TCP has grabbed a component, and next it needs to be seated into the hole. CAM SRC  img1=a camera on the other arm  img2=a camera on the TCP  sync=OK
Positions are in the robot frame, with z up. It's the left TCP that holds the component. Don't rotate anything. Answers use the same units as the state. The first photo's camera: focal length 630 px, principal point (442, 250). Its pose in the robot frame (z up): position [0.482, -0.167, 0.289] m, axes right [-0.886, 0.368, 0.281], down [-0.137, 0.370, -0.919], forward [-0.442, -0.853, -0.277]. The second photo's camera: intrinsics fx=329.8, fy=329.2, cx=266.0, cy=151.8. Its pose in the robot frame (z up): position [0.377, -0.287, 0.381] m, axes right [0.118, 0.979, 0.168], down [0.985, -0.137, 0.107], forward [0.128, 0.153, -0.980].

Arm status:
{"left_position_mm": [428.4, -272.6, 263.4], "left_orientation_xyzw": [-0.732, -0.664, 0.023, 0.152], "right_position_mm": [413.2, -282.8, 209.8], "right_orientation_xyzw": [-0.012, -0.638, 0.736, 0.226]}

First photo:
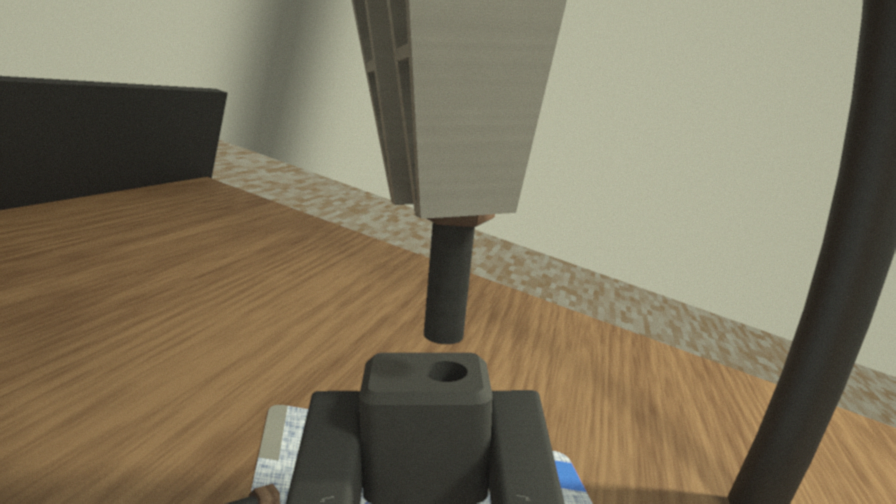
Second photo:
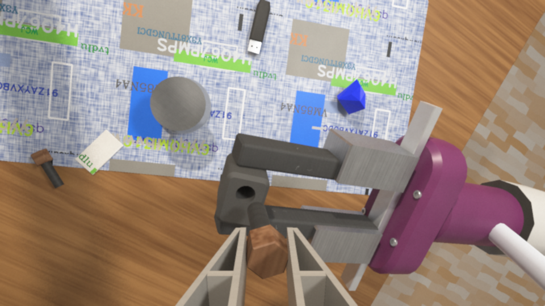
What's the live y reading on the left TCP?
-272.6 mm
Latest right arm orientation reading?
[-0.012, -0.638, 0.736, 0.226]
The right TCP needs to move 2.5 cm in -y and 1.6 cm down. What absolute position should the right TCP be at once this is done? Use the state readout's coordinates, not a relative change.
[413.2, -307.8, 193.8]
